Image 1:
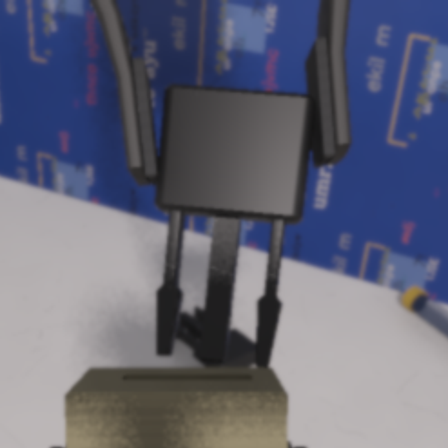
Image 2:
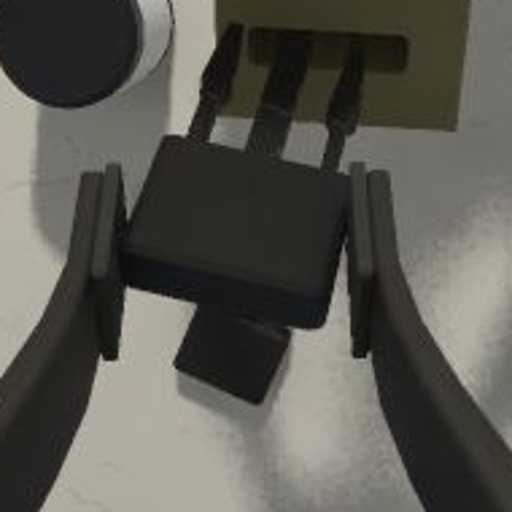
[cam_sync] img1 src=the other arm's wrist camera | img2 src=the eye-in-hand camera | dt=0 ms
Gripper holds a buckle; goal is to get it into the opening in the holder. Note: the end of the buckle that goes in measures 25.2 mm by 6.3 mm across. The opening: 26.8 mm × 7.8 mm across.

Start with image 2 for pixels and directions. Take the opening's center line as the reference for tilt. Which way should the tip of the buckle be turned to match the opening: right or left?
Left

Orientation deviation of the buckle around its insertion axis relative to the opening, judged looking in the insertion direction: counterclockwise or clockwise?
clockwise

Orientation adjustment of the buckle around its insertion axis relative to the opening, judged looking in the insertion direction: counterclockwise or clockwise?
counterclockwise

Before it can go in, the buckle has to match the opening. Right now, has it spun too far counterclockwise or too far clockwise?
clockwise

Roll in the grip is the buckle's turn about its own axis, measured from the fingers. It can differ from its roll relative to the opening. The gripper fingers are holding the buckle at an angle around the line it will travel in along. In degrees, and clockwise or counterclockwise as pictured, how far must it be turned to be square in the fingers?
7 degrees, counterclockwise

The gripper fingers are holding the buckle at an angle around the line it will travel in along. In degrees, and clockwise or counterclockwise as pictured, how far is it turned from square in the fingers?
7 degrees, clockwise

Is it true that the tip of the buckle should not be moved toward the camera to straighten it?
Yes

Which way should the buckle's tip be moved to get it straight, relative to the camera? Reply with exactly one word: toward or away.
away

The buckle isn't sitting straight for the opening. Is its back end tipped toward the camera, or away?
Away

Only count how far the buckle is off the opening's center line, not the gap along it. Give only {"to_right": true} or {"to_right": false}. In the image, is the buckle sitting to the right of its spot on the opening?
{"to_right": false}

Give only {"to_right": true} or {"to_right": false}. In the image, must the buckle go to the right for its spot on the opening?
{"to_right": true}

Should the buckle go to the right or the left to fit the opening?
It should go to the right.

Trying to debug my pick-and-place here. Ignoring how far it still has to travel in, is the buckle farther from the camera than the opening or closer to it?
Closer
